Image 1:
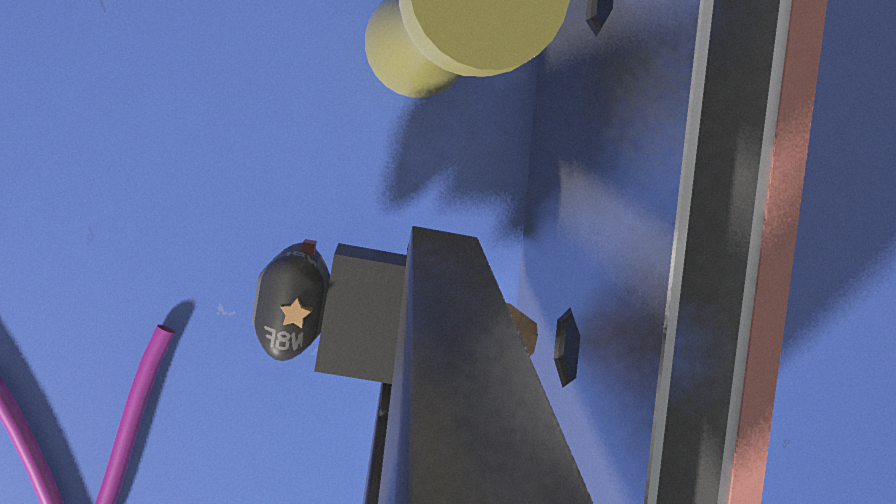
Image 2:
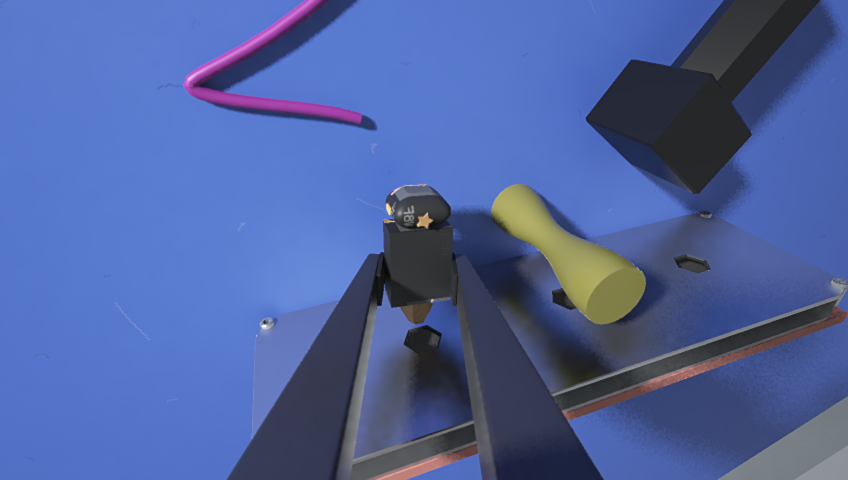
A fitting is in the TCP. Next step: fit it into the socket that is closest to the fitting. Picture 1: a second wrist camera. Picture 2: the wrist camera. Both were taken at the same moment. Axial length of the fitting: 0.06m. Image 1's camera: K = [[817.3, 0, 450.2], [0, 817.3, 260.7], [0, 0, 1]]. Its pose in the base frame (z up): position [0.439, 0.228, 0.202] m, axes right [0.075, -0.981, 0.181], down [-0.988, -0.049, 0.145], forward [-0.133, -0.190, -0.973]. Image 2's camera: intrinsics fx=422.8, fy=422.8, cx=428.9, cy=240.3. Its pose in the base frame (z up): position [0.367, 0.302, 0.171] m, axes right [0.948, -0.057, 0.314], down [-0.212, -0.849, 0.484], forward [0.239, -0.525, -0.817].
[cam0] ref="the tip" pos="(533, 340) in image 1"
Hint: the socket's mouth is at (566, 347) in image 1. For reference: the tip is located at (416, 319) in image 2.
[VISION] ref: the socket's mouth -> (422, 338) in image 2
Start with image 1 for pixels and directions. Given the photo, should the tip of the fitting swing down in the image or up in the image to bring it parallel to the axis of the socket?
up

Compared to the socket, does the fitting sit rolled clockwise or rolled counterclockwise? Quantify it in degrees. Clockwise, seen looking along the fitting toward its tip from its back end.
clockwise, 3 degrees

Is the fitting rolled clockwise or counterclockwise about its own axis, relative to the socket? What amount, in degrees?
clockwise, 3 degrees

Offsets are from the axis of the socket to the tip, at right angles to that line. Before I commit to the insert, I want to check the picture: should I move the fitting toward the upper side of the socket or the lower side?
Move it toward the lower side in the picture.

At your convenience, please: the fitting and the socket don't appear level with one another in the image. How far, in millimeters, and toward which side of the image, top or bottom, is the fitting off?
Toward the top, 1 mm

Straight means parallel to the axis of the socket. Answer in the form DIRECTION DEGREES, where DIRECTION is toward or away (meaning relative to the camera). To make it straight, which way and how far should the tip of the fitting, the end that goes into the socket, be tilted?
away 4

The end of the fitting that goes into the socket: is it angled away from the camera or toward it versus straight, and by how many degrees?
Toward the camera, 4°

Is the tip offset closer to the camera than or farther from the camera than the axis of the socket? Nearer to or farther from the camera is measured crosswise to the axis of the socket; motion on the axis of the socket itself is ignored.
farther

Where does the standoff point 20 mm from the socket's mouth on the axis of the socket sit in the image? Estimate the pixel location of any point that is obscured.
(474, 345)

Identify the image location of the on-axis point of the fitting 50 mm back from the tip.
(304, 301)

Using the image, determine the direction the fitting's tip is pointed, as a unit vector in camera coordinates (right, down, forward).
[0.98, 0.17, 0.10]

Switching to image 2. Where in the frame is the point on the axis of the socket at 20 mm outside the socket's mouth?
(419, 303)

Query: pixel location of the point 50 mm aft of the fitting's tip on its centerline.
(417, 212)

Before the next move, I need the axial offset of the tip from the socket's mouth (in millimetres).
5 mm

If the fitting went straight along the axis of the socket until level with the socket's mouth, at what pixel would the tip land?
(417, 328)

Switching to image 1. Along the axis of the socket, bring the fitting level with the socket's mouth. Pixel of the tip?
(556, 340)

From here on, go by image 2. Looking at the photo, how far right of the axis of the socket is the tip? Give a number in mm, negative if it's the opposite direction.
-2

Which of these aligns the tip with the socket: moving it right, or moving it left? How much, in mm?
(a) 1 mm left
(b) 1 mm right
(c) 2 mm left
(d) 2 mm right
d

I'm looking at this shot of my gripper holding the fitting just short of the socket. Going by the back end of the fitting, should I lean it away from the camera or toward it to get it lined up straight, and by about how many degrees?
Toward the camera, 7°

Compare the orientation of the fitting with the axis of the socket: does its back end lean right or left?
right
